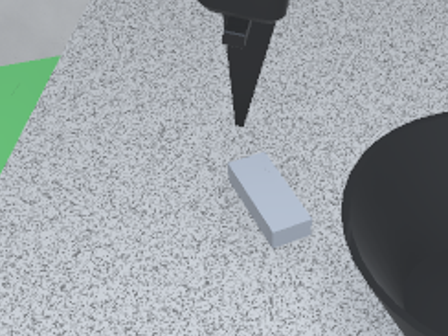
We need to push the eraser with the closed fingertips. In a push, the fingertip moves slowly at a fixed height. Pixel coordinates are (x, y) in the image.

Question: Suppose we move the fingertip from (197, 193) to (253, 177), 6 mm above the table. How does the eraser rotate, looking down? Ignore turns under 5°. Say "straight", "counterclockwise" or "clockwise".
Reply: clockwise
